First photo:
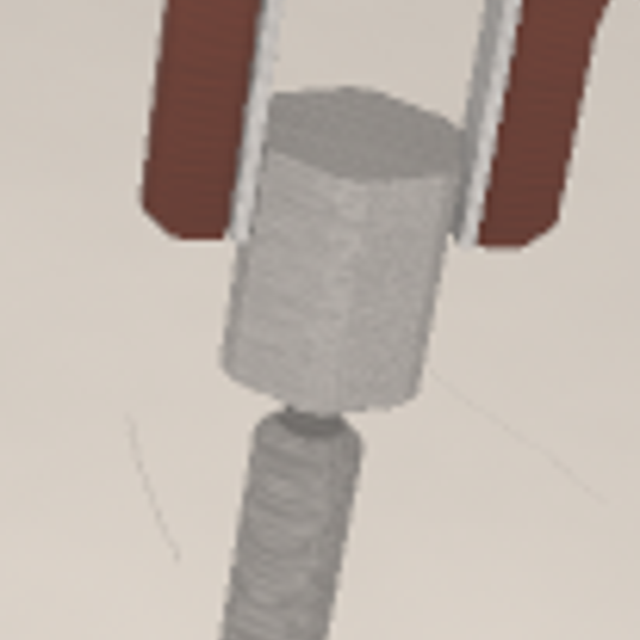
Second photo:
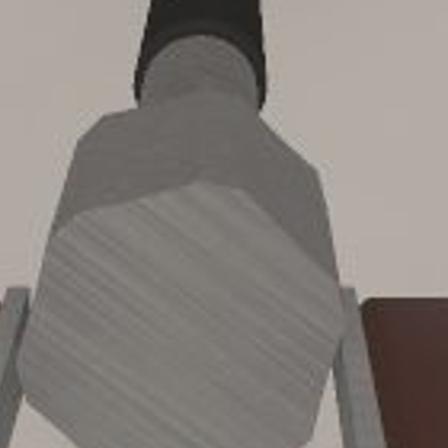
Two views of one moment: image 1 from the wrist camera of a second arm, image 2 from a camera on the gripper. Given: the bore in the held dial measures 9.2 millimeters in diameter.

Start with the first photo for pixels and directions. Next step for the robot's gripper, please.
It's lined up and straight, so guide it straight on.
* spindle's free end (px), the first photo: (311, 421)
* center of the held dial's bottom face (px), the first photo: (320, 362)
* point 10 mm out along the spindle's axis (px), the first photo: (330, 312)
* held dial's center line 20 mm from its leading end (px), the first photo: (359, 133)
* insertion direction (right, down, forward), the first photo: [-0.10, 0.88, 0.47]
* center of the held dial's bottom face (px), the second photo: (188, 221)
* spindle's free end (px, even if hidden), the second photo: (192, 195)
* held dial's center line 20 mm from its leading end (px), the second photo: (180, 341)
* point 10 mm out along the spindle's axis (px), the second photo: (189, 244)
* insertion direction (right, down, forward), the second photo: [0.00, -0.15, 0.99]
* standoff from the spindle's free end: 5.5 mm
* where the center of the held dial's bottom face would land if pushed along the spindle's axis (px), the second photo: (190, 195)
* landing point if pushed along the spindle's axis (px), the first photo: (310, 421)
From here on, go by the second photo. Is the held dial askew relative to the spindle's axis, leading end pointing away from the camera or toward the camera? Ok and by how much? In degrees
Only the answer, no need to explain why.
0°
